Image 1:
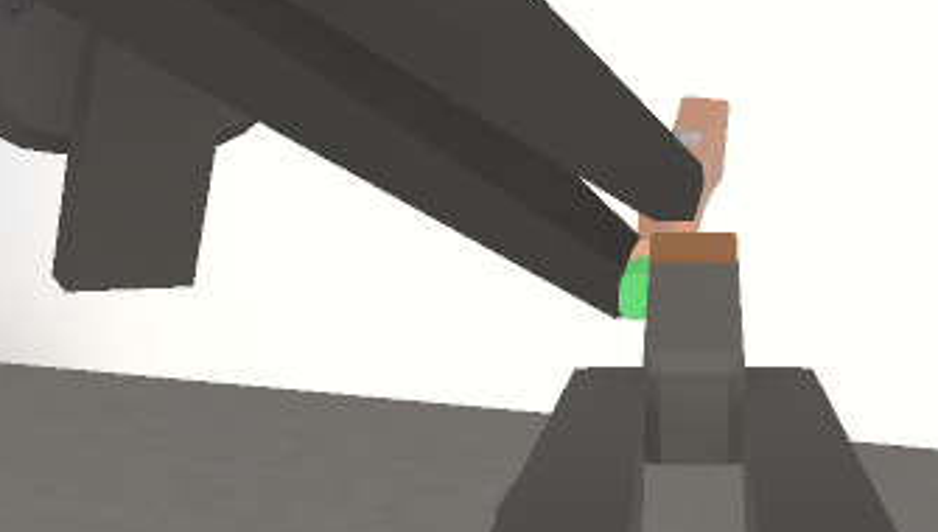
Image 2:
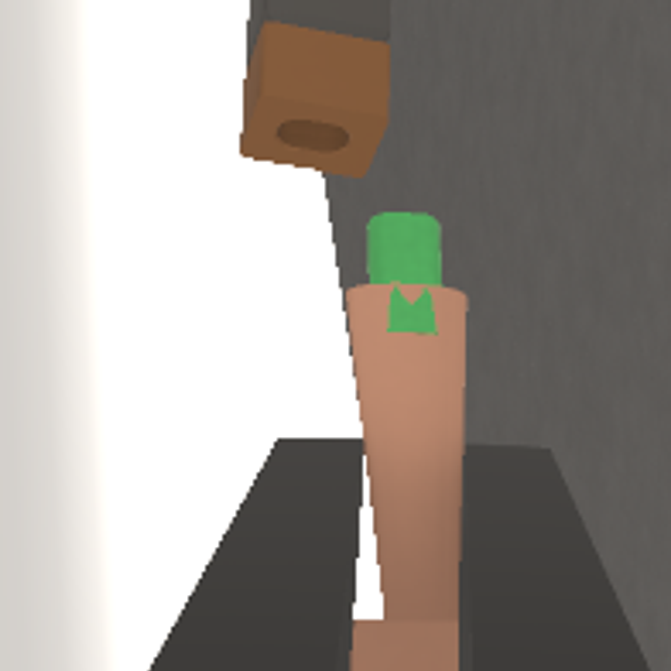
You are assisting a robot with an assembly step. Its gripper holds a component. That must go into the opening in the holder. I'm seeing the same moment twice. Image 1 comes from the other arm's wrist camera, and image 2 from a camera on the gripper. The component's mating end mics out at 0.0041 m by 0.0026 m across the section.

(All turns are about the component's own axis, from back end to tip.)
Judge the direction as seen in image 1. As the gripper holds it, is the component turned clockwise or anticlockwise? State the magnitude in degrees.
10 deg anticlockwise
